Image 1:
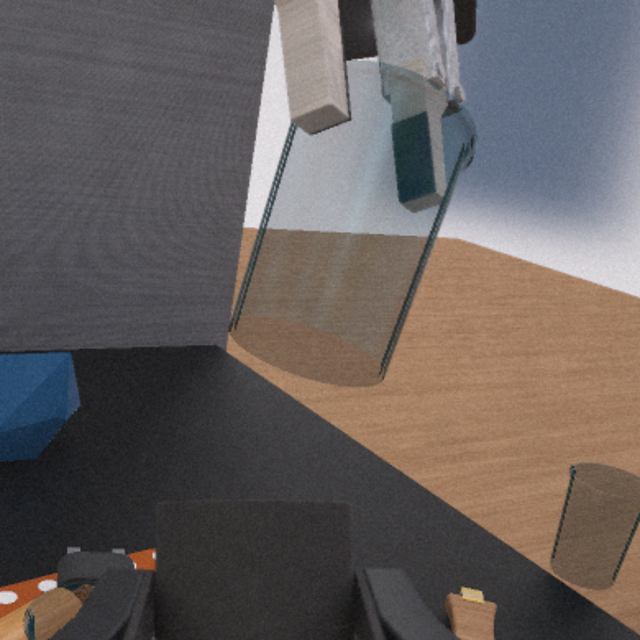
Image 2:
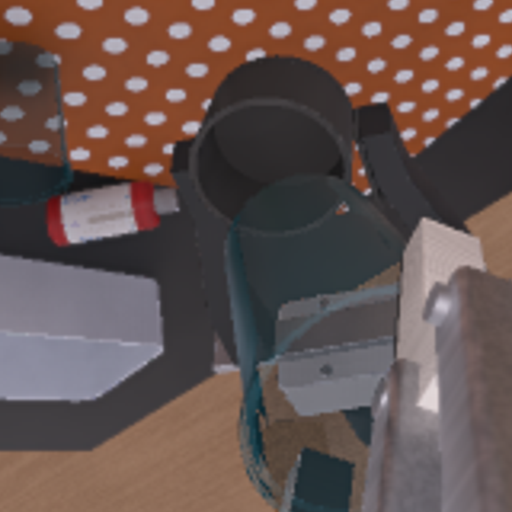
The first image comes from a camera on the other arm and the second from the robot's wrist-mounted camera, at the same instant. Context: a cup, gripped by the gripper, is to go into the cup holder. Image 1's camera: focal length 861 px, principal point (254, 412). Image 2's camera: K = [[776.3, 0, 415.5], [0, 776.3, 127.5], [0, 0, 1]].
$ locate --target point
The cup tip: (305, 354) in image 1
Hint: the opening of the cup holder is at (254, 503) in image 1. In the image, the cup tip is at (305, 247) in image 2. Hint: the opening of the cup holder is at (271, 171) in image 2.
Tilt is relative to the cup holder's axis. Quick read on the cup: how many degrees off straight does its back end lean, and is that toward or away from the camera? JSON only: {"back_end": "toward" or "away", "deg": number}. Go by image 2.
{"back_end": "toward", "deg": 13}
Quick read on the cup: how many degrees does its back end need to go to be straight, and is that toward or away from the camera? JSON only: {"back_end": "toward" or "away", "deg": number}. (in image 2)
{"back_end": "away", "deg": 13}
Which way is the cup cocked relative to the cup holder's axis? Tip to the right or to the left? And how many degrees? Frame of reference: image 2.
15° left
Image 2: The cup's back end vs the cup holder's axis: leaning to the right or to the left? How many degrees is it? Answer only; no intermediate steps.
15° right
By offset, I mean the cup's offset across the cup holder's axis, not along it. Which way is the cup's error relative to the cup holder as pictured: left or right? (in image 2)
Right
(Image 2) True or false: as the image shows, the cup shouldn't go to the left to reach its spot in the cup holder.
False
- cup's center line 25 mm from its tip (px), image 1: (338, 257)
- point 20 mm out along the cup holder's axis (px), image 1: (254, 415)
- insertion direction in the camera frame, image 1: [0.00, 0.99, -0.15]
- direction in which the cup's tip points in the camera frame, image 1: [-0.32, 0.92, -0.23]
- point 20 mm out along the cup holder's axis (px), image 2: (261, 212)
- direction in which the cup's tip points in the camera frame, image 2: [-0.34, -0.30, 0.89]
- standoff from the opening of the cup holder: 33.6 mm
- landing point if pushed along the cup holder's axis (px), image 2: (316, 173)
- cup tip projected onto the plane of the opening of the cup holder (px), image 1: (307, 503)
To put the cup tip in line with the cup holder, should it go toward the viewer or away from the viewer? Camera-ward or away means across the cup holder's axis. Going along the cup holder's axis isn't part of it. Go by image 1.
away
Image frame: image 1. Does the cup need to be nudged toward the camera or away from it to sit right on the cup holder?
Away from it
